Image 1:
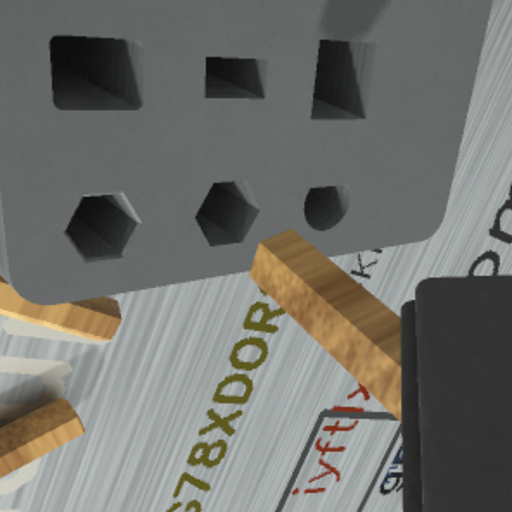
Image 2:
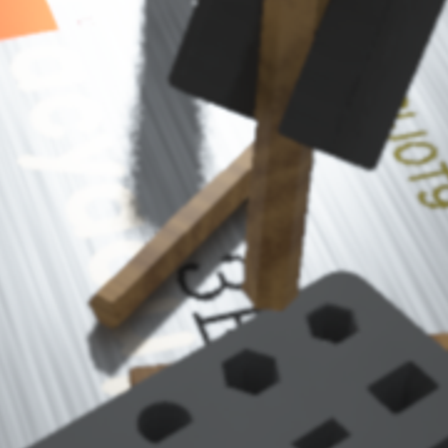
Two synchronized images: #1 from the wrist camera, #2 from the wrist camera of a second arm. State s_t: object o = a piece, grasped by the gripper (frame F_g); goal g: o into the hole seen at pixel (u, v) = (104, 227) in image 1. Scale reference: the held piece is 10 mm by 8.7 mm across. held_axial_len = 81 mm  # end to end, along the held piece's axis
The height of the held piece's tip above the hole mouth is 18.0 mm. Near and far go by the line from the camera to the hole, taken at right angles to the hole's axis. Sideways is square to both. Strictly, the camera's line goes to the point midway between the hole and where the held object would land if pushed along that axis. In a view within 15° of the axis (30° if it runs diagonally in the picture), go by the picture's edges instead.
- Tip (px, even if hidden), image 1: (278, 260)
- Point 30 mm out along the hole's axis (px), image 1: (221, 321)
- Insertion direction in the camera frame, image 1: [-0.66, -0.48, 0.57]
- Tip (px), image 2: (269, 295)
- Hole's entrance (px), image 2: (332, 323)
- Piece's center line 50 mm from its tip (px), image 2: (295, 36)
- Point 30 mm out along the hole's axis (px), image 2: (346, 203)
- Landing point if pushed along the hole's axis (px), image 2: (264, 364)
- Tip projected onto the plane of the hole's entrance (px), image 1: (209, 215)

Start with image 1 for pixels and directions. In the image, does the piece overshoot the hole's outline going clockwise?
No.

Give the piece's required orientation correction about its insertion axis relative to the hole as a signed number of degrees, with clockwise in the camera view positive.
18°

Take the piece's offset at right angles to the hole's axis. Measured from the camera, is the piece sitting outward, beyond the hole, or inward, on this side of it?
Outward

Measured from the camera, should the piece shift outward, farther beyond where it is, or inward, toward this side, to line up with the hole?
Inward

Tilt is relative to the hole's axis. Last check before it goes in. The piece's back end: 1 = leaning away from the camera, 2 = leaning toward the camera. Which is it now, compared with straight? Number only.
2
